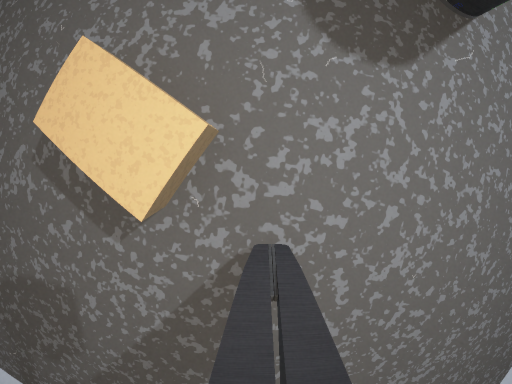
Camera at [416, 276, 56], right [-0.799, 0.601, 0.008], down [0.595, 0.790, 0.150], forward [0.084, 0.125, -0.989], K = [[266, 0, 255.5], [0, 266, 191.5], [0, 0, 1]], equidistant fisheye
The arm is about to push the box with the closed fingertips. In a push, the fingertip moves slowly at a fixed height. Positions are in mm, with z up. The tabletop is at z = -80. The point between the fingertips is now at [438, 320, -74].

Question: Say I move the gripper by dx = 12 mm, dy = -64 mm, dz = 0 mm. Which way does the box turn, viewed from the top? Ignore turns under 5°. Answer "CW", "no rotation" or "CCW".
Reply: no rotation

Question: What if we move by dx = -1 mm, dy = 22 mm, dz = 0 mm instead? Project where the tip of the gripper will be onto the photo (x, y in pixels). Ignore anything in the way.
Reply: [297, 275]
